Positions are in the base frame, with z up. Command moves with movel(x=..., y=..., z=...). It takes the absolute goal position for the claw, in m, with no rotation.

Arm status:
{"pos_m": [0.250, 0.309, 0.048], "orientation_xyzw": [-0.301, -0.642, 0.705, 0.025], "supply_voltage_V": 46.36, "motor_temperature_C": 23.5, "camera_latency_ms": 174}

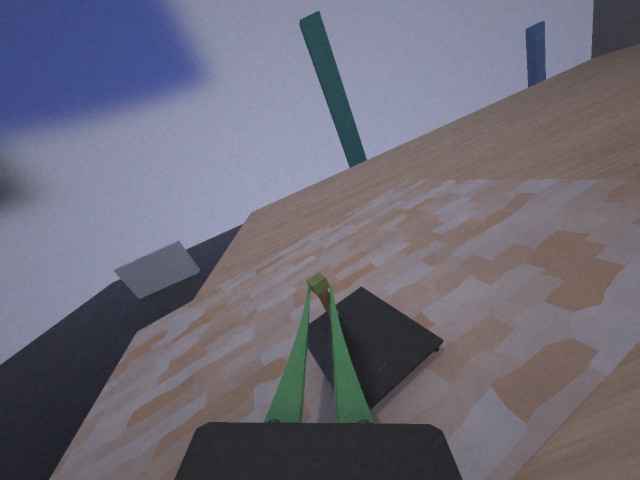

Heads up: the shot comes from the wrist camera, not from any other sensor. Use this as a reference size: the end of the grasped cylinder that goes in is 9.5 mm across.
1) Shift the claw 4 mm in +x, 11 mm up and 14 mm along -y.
movel(x=0.254, y=0.295, z=0.059)
